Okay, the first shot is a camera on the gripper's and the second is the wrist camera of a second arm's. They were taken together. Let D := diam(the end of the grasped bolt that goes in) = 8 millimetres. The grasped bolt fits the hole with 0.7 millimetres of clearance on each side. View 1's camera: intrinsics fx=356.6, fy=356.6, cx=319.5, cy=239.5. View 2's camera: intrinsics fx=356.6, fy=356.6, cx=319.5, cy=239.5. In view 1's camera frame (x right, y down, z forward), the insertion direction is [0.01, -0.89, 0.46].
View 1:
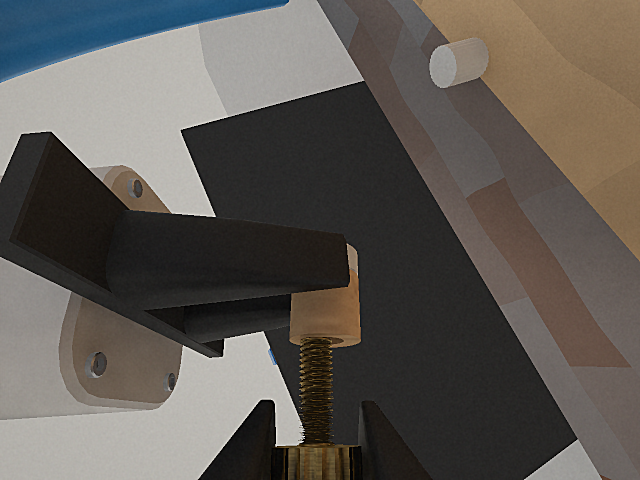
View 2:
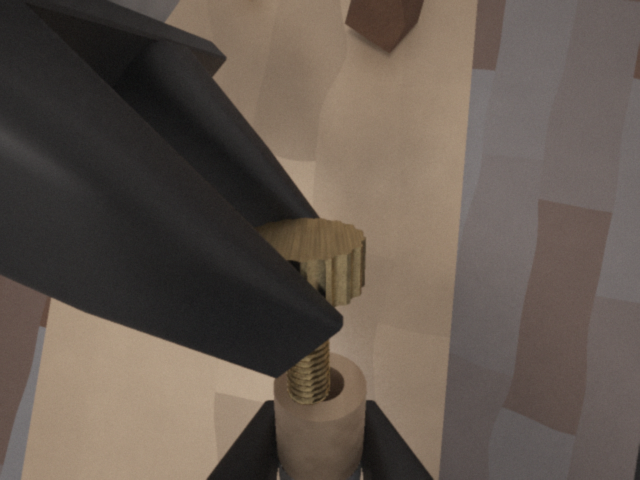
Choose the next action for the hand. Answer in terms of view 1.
Move the grasped bolt 0.0022 m right and 0.0019 m away from the camera. Then slide it straight in.
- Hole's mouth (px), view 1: (325,340)
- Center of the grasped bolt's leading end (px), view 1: (315,340)
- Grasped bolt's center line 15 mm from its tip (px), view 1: (316,408)
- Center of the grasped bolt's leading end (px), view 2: (308,389)
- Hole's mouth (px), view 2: (319,382)
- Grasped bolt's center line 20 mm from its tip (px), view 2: (305,294)
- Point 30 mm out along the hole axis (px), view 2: (319,235)
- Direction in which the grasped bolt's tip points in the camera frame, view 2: [0.02, 0.93, 0.36]
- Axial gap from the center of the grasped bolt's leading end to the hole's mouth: 0.0002 m
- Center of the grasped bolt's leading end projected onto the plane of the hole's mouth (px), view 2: (308,390)
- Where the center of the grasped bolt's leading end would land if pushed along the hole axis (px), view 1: (315,339)

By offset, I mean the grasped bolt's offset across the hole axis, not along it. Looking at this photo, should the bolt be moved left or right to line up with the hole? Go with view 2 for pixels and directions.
It should be moved right.

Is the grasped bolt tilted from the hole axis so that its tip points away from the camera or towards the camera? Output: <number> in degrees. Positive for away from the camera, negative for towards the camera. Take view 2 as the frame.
-1
